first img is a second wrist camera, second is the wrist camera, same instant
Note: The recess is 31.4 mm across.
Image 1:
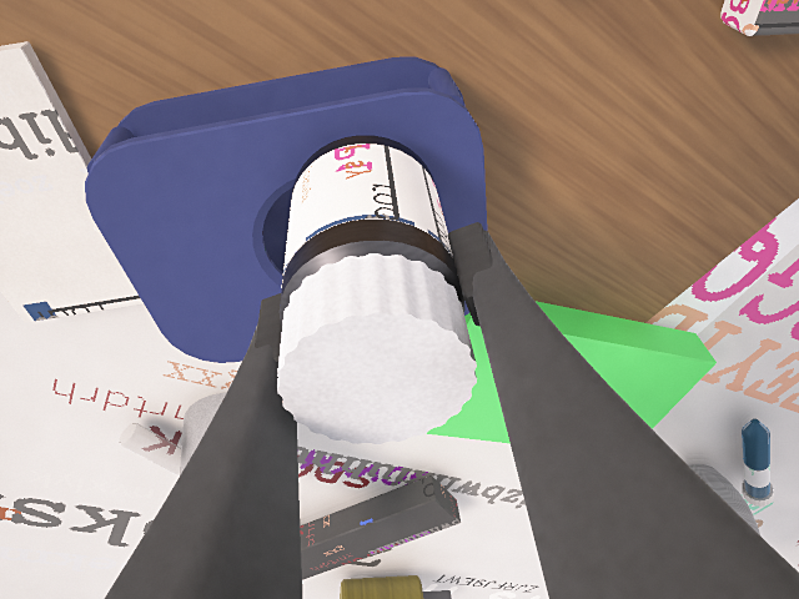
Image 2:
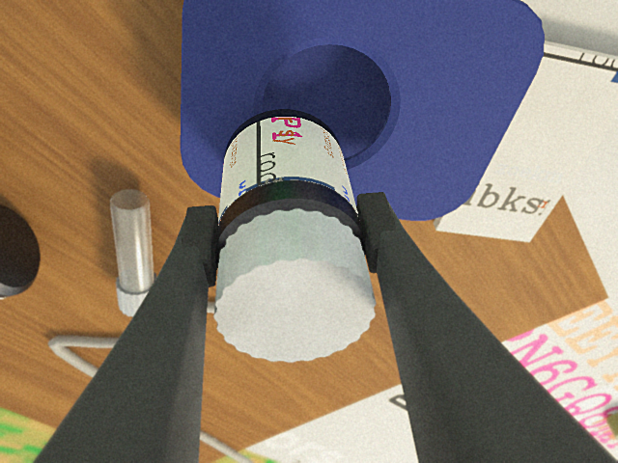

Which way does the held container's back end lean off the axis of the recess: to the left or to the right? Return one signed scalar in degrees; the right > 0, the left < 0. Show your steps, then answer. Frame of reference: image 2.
Leading end at [283, 158]
30 mm back along its center line: [289, 239]
If it were straight, that would be at [287, 239]
The difference has a component of 2.9 px to the right
At about 5.0 px/mm, that's 2.9 / 5.0 = 0.6 mm
Its back end leans asin(0.6 / 30) = 1° that way, so its leading end points to the left
=> 1
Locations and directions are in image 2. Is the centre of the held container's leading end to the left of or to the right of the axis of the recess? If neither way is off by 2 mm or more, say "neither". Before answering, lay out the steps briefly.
Leading end at [283, 158], recess at [327, 112]
Gap along the axis ≈ 3.7 mm
Pushed straight in, it lands at [283, 150]
Its miss has a component of 48.4 px to the left
Scale that way ≈ 4.04 px/mm
Offset = 48.4 / 4.04 = 12.0 mm
=> left
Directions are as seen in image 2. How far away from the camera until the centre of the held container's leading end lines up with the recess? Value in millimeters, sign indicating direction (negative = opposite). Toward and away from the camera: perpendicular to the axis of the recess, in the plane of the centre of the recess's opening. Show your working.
Image 2: leading end at [283, 158], recess at [327, 112]
Image 1: leading end at [364, 197], recess at [334, 243]
Let g be the gap along the axis, d the offset away from image 2's camera, and s the offset to the right in image 2
s ≈ -12.0 mm
In image 2 it looks 8.6 mm out along the axis: 0.46 g + 0.88 d + 0.1 s = 8.6
In image 1 it looks -9.0 mm out along the axis: 0.57 g - 0.72 d + 0.38 s = -9.0
Solving: g = 3.8 mm, d = 9.2 mm
=> -9.2
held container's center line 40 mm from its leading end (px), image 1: [375, 337]
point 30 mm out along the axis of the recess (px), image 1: [336, 338]
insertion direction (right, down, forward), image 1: [-0.10, -0.65, 0.75]
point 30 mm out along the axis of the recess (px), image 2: [342, 185]
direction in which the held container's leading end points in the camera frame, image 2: [-0.08, -0.66, 0.75]
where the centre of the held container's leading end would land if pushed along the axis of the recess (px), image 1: [363, 188]
